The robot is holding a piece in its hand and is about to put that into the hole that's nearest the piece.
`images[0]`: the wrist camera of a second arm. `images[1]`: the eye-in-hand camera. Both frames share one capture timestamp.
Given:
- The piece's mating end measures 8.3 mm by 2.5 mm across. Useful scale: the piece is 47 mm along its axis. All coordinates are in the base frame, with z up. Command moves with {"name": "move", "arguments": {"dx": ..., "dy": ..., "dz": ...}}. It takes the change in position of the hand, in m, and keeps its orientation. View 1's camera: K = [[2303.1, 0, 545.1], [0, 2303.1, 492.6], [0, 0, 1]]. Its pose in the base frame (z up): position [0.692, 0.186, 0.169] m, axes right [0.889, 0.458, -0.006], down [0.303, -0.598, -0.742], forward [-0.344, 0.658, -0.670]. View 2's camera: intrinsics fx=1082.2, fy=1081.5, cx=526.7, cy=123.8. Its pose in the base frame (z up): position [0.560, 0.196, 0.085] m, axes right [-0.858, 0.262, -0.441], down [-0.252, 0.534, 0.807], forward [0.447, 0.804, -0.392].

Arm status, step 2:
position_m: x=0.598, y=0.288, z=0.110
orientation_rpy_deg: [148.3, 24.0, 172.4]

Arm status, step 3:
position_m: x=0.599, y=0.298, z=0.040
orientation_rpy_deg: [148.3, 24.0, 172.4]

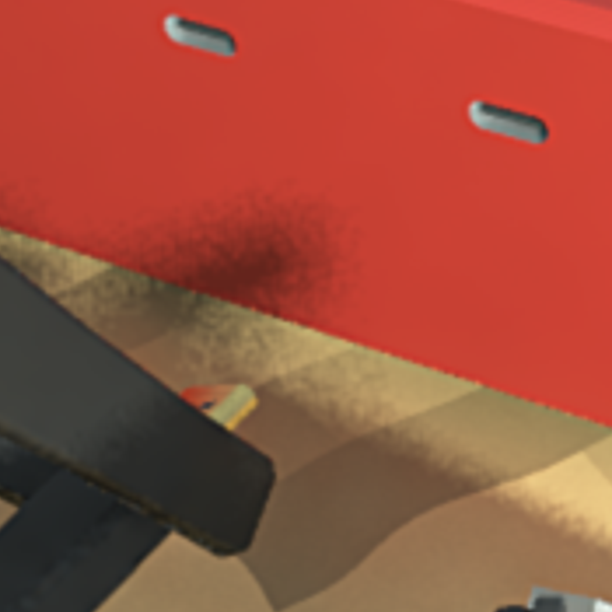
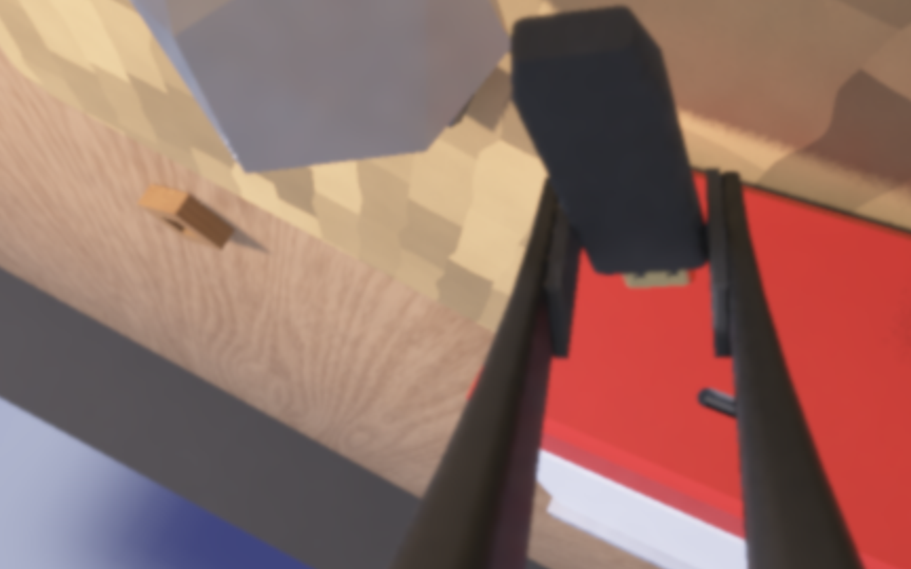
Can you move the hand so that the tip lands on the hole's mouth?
{"name": "move", "arguments": {"dx": 0.000, "dy": 0.053, "dz": -0.003}}
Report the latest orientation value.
[148.3, 24.0, 172.4]
